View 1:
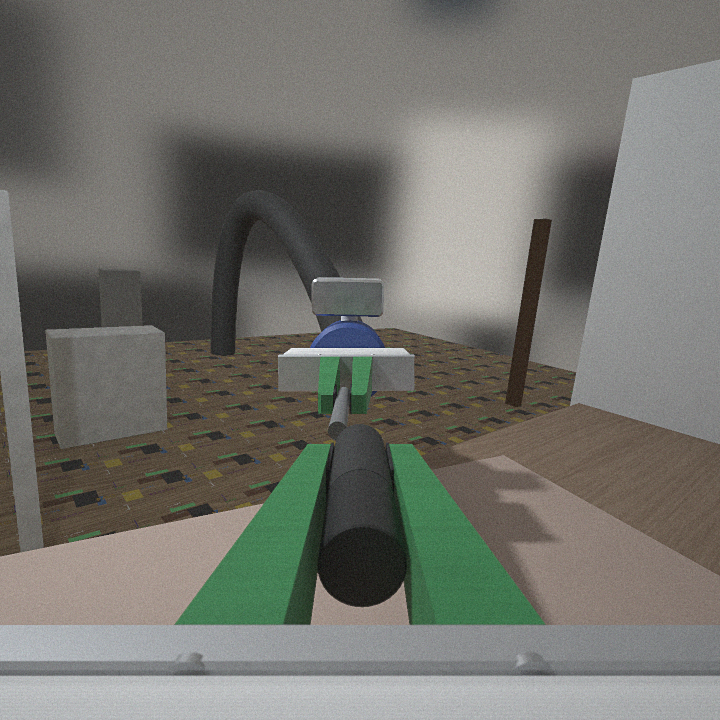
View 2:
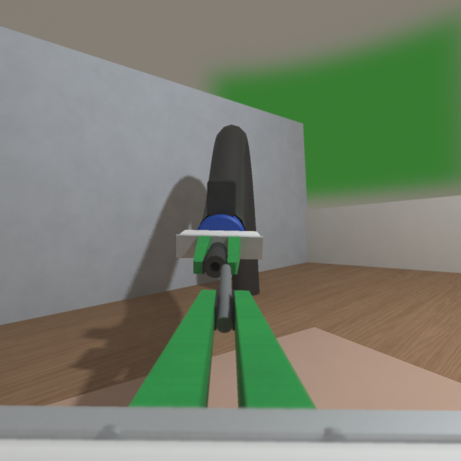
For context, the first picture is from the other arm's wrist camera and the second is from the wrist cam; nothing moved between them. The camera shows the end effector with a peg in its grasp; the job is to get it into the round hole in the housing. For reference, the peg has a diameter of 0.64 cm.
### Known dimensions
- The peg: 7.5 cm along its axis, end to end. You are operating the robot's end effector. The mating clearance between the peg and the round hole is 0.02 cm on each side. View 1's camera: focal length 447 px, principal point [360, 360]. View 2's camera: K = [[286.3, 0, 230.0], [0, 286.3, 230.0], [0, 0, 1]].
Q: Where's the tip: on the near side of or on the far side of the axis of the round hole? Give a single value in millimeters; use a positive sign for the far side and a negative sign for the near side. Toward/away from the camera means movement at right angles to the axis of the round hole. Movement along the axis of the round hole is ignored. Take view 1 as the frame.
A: -1.3

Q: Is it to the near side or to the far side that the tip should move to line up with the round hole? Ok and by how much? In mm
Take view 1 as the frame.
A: Far side, 1.3 mm

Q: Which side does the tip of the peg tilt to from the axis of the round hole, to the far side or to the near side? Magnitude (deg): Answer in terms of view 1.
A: Near side, 2.1 degrees

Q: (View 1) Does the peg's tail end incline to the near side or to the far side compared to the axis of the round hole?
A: Far side

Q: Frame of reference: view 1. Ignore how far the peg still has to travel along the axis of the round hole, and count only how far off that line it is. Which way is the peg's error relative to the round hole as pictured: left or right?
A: Left
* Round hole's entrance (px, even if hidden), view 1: [359, 448]
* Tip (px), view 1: [337, 430]
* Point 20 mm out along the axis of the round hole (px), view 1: [359, 429]
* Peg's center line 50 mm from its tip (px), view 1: [342, 402]
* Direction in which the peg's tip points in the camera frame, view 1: [0.01, 0.09, -1.00]
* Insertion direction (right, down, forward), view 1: [0.01, 0.13, -0.99]
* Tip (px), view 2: [225, 269]
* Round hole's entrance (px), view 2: [215, 266]
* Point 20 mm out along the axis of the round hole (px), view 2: [213, 274]
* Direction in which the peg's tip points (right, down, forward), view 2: [-0.01, -0.15, 0.99]
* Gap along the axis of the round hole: 12.5 mm
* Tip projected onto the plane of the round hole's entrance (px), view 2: [225, 264]
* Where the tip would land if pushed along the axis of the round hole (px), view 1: [335, 442]
